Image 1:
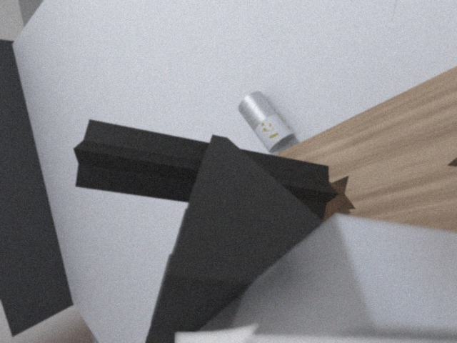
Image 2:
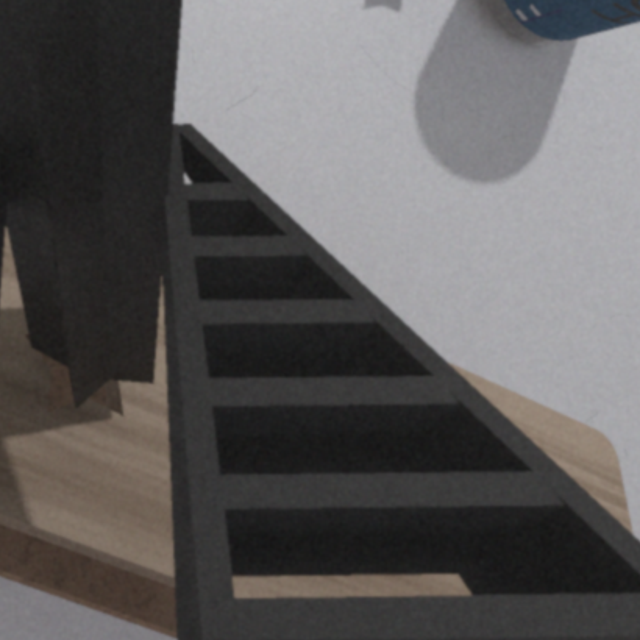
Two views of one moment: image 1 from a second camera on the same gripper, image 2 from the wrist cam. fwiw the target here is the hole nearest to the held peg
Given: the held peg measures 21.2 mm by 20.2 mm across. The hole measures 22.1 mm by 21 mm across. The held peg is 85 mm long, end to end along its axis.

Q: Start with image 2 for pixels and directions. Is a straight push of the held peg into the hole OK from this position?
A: Not yet. Swing the held peg's rear end 23° to the right and 6° toward the bottom of the picture, pivoting on its tip. Turn it 14° clockwise, as seen from its rear end. Then slide it straight in.
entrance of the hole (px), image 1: (329, 197)
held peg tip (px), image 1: (320, 193)
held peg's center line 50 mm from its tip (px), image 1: (193, 172)
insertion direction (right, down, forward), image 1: [0.78, 0.32, 0.54]
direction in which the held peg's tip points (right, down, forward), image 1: [0.96, 0.17, 0.21]
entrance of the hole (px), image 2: (84, 359)
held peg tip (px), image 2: (98, 347)
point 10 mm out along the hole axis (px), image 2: (105, 340)
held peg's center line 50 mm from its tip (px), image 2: (87, 145)
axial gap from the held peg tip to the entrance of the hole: 0.0065 m
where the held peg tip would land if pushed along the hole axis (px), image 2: (84, 359)
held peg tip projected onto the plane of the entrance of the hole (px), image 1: (329, 197)
